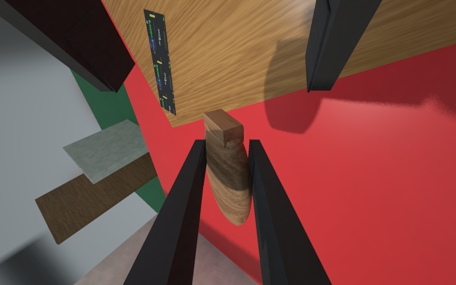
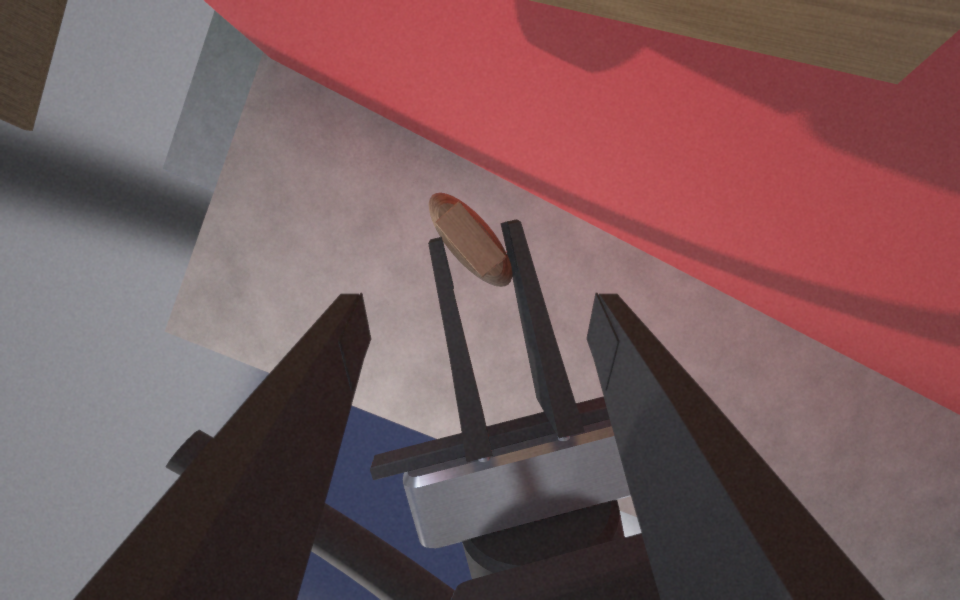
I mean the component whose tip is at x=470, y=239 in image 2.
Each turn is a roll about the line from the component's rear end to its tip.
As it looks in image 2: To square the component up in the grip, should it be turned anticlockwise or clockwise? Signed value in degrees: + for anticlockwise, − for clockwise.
-28
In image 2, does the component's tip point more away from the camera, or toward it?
Toward
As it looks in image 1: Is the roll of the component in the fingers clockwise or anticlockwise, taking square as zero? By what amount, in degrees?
Anticlockwise, 28 degrees
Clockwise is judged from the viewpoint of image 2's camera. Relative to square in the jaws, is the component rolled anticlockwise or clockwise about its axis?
Anticlockwise
